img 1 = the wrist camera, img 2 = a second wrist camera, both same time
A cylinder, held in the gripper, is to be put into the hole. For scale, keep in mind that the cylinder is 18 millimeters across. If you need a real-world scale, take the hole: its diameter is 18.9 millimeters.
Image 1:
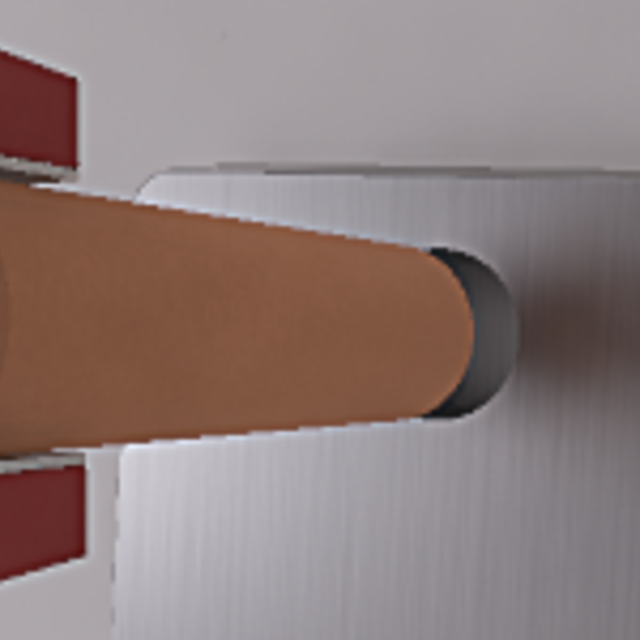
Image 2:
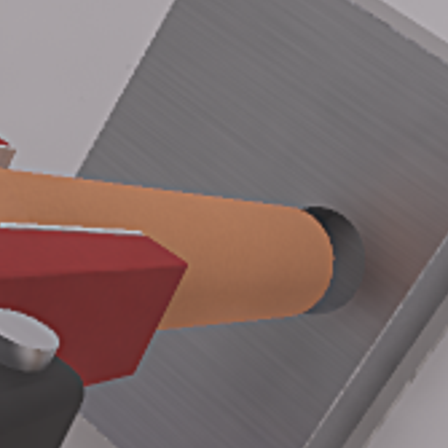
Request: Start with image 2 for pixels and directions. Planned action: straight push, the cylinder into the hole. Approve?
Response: Yes. It's lined up and straight, so guide it straight in.
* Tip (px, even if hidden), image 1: (399, 333)
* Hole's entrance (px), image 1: (437, 334)
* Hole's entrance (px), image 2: (314, 260)
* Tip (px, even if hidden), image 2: (287, 261)
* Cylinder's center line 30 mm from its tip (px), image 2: (195, 260)
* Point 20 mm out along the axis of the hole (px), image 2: (264, 259)
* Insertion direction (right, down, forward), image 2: [0.38, -0.01, 0.92]
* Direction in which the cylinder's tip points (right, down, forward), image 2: [0.38, -0.01, 0.92]
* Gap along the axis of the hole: 11.0 mm
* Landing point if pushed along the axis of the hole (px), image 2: (314, 262)
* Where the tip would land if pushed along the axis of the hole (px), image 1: (440, 334)
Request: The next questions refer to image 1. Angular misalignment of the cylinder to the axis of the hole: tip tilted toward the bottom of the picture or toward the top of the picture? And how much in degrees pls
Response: 0 degrees
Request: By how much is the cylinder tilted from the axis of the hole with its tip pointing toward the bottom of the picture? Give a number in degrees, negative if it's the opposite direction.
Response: 0
